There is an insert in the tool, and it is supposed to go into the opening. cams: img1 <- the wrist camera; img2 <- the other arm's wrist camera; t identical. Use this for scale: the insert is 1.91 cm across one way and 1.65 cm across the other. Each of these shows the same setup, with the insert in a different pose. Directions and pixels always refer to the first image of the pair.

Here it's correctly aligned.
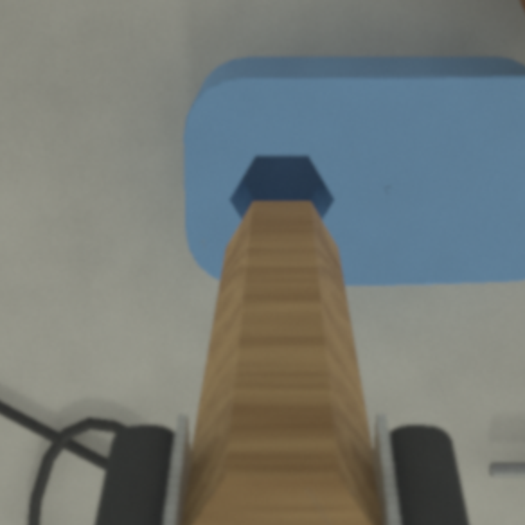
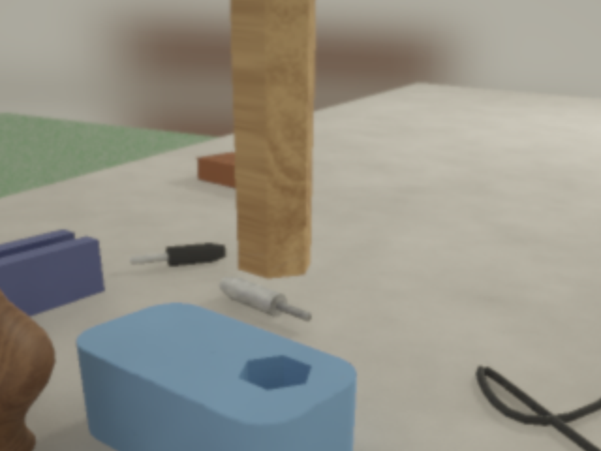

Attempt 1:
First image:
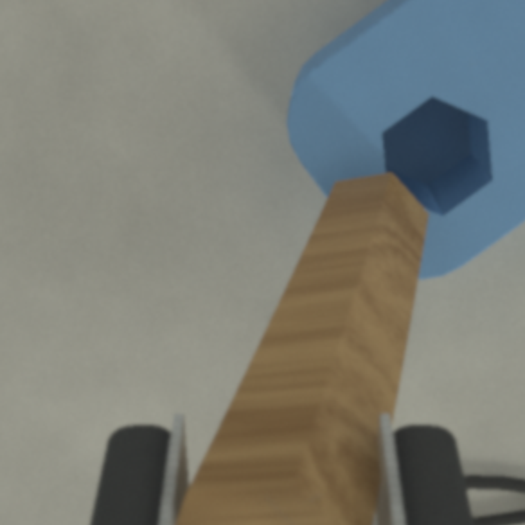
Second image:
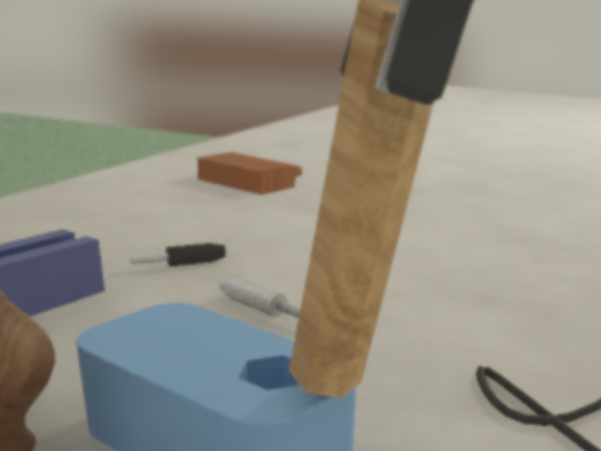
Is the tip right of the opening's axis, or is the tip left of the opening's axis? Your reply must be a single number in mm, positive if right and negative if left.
-11
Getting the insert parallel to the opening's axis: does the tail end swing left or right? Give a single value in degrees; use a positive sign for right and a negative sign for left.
+9
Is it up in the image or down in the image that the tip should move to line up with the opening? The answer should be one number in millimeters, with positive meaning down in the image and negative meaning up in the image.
-11
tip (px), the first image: (373, 222)

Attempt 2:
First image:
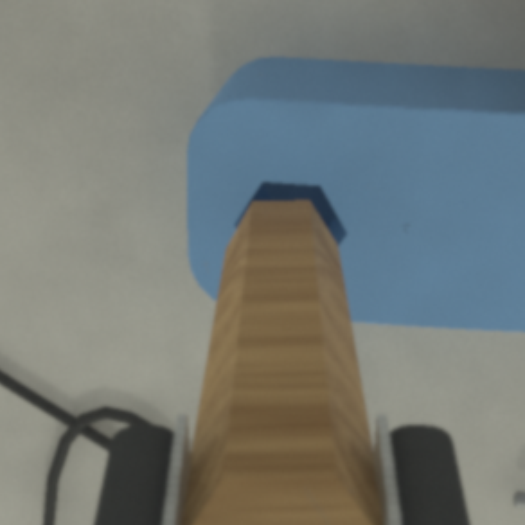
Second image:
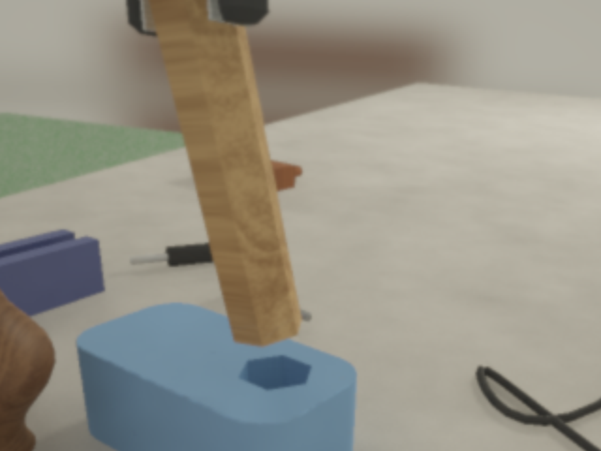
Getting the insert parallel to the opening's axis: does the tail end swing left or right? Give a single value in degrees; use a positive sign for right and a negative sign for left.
-6
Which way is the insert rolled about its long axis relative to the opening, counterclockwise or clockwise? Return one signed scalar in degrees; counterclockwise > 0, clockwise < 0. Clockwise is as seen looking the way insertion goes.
+3
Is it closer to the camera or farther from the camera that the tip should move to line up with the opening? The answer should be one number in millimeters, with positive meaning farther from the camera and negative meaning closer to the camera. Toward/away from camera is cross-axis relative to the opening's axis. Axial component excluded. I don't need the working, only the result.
+2
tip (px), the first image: (281, 247)
